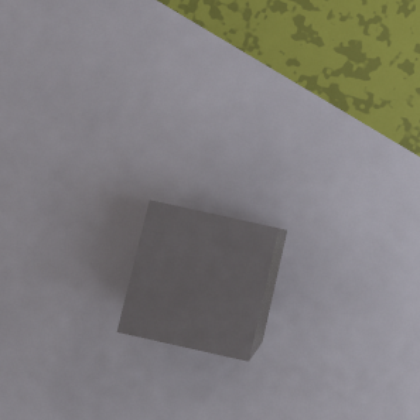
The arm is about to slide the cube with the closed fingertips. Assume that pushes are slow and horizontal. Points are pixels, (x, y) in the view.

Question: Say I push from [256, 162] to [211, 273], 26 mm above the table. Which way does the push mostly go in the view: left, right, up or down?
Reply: down

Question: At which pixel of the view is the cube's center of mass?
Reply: [210, 276]

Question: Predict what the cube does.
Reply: It slides along with almost no turn.
